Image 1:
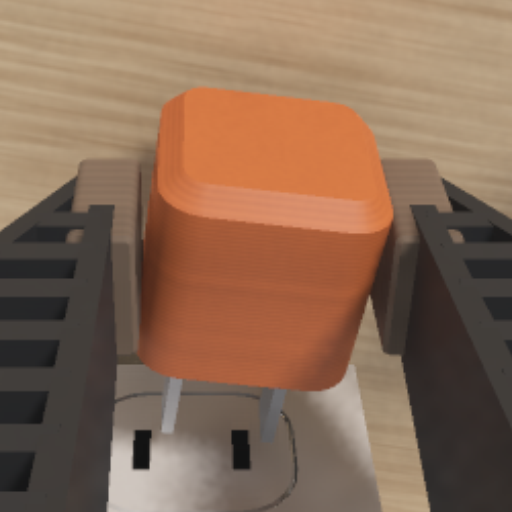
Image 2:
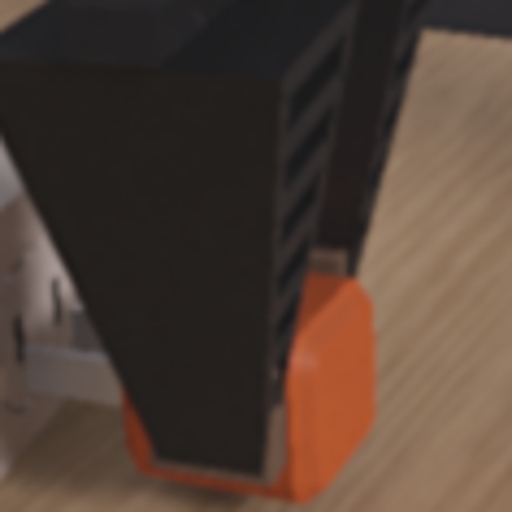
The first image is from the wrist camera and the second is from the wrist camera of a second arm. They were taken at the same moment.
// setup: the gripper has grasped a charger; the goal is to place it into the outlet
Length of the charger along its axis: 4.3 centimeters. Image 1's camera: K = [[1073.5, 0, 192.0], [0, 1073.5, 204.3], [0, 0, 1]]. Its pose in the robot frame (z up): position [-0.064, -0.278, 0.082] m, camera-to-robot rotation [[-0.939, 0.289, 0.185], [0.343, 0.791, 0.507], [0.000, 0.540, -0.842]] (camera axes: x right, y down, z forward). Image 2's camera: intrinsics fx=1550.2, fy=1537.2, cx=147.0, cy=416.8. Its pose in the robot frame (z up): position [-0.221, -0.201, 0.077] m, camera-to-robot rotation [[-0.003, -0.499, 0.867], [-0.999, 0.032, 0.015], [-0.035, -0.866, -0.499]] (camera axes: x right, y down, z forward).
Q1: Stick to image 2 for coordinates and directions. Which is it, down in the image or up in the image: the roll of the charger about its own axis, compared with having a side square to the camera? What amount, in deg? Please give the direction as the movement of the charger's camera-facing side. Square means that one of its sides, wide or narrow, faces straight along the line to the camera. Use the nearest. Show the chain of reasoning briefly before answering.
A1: Across its leading end, its midline runs from (47, 325) to (52, 366)
Square to the camera, that would run from (53, 323) to (46, 369)
So it's rolled about 30° down in the image
So: 30 degrees down

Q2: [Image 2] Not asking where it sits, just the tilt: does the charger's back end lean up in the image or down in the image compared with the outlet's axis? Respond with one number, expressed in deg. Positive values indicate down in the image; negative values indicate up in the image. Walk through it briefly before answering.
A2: Leading end at (50, 346)
30 mm back along its center line: (251, 378)
If it were straight, that would be at (262, 375)
The difference has a component of 4.1 px down in the image
At about 7.71 px/mm, that's 4.1 / 7.71 = 0.5 mm
Its back end leans asin(0.5 / 30) = 1° that way, so its leading end points up in the image
So: 1

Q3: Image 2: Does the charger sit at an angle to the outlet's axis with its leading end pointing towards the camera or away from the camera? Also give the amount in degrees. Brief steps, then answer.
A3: If it were straight, the charger would be seen about 68° from end-on
It's seen about 60° from end-on
Its back end leans 68 - 60 = 8° towards the camera, so its leading end points away from the camera
So: 8 degrees away

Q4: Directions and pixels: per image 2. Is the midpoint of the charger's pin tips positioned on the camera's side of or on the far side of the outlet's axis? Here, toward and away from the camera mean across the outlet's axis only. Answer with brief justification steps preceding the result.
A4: Image 2: leading end at (50, 346), outlet at (38, 319)
Image 1: leading end at (216, 421), outlet at (191, 449)
Let g be the gap along the axis, d the offset away from image 2's camera, and s the offset downward in image 2
s ≈ 3.4 mm
In image 2 it looks 2.0 mm out along the axis: 0.92 g + 0.38 d = 2.0
In image 1 it looks 3.2 mm across the axis (right is positive): -0.87 d + 0.49 s = 3.2
Solving: g = 2.9 mm, d = -1.8 mm
So: camera's side

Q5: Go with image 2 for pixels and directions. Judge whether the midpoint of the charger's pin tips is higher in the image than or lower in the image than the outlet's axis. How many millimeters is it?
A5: 3.4 mm lower

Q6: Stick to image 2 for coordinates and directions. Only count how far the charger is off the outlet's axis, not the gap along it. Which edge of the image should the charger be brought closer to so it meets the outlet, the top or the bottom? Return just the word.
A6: top
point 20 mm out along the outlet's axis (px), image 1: (191, 328)
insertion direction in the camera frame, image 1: [0.00, 0.84, 0.54]
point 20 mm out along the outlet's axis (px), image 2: (176, 337)
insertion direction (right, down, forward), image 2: [-0.94, -0.14, 0.31]
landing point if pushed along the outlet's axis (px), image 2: (30, 343)
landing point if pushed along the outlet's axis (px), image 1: (216, 437)

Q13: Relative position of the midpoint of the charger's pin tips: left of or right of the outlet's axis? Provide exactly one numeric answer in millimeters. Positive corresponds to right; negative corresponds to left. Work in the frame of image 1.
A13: 3.2

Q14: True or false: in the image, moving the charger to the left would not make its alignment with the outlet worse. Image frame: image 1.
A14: True

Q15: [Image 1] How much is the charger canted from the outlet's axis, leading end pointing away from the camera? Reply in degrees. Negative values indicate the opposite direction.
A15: 3

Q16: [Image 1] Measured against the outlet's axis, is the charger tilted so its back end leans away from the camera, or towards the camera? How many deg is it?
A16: 3 degrees towards

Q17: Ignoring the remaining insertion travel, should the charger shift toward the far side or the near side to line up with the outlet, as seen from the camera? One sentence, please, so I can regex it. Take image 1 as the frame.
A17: It should shift toward the near side.

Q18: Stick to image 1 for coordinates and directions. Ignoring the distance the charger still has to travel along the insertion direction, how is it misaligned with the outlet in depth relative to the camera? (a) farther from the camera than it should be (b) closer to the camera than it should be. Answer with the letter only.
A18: a
